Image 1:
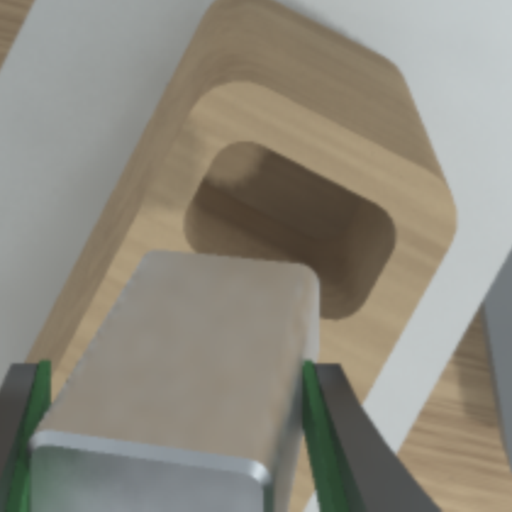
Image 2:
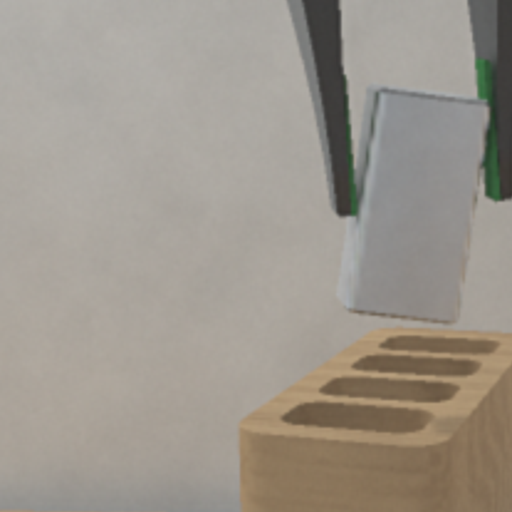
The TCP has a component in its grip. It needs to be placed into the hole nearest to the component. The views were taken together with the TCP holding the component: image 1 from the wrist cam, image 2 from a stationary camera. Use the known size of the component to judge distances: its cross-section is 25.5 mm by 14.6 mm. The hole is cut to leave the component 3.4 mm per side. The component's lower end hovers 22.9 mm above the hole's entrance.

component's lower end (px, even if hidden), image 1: (228, 305)
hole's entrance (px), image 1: (289, 230)
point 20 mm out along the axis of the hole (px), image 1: (294, 297)
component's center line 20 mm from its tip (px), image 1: (201, 376)
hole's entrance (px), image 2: (357, 416)
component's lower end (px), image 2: (396, 311)
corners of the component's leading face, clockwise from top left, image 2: (339, 297), (441, 309), (455, 325), (348, 312)
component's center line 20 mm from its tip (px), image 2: (409, 222)
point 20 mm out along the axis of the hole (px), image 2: (355, 325)
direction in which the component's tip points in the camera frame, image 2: [-0.13, 0.99, 0.08]
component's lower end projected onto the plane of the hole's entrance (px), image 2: (399, 415)
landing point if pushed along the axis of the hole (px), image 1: (231, 229)

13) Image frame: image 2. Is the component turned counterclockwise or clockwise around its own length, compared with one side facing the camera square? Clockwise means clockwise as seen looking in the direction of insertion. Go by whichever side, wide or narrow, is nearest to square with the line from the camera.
counterclockwise

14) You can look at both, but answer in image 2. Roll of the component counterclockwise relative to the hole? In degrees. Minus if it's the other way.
27

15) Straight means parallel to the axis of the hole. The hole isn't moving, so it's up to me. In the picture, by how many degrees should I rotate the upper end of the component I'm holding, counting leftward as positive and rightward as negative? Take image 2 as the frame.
10°

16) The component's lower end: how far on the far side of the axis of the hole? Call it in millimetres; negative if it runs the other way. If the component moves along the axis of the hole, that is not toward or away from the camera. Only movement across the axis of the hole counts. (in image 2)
2

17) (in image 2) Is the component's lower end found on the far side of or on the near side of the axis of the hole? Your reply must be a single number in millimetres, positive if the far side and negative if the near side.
2

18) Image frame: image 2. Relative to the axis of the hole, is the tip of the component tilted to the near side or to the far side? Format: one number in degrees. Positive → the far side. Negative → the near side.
3

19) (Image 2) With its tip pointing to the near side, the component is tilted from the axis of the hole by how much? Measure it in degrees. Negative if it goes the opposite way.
-3

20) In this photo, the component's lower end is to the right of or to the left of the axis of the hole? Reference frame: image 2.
right

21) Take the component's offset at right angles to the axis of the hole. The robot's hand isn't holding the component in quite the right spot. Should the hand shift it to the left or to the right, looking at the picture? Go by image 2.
It should shift it to the left.
